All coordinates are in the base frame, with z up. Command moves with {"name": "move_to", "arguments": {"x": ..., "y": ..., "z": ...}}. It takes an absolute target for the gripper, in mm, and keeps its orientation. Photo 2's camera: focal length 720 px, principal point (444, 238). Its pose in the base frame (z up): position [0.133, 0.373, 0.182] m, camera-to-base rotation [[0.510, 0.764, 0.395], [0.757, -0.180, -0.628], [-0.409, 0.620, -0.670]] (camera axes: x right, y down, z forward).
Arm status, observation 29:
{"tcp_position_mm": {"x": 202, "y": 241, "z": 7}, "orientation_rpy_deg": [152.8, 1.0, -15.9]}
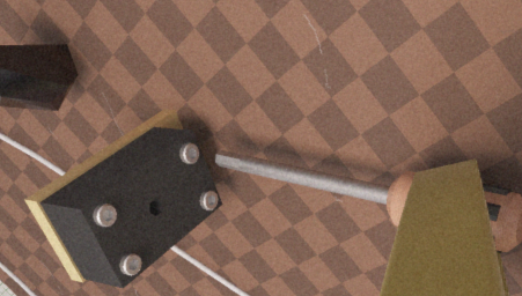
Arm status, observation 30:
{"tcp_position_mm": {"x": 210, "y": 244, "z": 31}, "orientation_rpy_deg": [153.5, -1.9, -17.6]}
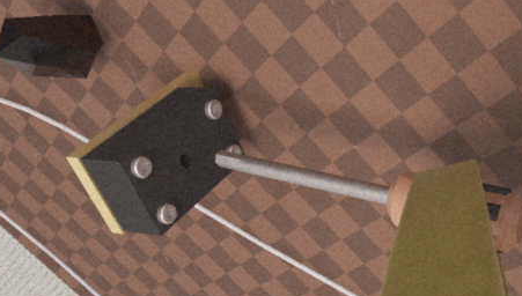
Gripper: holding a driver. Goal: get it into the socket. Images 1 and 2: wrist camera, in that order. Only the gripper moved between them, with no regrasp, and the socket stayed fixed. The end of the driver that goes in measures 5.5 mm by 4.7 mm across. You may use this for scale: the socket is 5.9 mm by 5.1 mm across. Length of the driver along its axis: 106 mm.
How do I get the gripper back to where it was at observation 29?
{"name": "move_to", "arguments": {"x": 202, "y": 241, "z": 7}}
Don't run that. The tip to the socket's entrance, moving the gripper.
{"name": "move_to", "arguments": {"x": 206, "y": 228, "z": 31}}
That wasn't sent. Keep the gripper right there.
{"name": "move_to", "arguments": {"x": 210, "y": 244, "z": 31}}
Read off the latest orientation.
[153.5, -1.9, -17.6]
